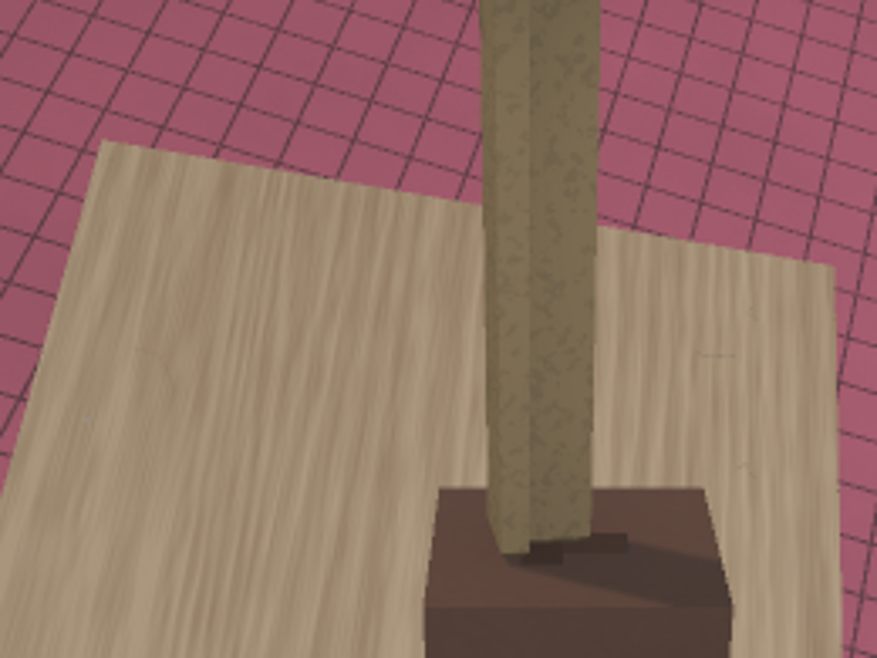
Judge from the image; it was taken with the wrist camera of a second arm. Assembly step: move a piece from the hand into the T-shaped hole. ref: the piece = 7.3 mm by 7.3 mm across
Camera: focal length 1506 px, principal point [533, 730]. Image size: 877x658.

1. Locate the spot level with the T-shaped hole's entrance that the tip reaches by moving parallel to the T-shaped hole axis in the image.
[541, 541]

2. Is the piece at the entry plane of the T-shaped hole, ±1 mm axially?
yes

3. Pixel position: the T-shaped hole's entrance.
[574, 542]

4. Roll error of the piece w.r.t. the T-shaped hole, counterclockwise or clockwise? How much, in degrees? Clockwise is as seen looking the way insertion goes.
counterclockwise, 9°

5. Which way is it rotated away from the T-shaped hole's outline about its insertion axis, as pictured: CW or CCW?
CCW

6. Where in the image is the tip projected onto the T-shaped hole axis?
[574, 539]

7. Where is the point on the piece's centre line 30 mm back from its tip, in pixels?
[541, 124]

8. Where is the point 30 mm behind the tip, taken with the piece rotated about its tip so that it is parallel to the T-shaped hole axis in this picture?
[542, 126]

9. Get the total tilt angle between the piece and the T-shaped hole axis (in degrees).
2°
